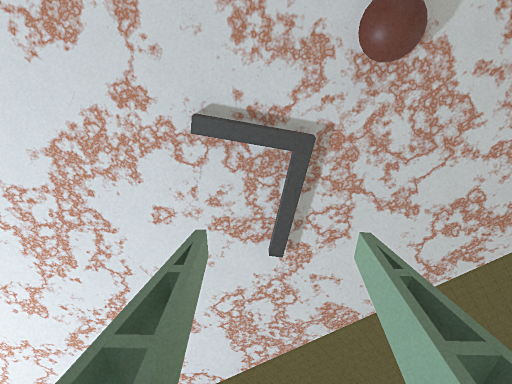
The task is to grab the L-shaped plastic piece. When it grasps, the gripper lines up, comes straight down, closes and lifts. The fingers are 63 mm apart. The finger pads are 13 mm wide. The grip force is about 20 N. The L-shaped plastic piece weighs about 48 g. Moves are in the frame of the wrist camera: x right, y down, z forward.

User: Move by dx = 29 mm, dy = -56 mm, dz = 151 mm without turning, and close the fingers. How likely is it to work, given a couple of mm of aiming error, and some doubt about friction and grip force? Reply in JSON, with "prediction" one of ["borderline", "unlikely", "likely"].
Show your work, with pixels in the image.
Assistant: Open fingertips: (264, 157) and (328, 158)
Their height above the table: 7 mm
Way in: clear.
The fingers overlap it by 6 mm from their tips.
Width at the pads: 18 mm
Once gripped, the pads press on it head-on.
Weight: about 48 g
Center of mass: (272, 174), 33 mm horizontally from the middle of where it's gripped
The pads can hold that.
Answer: {"prediction": "likely"}
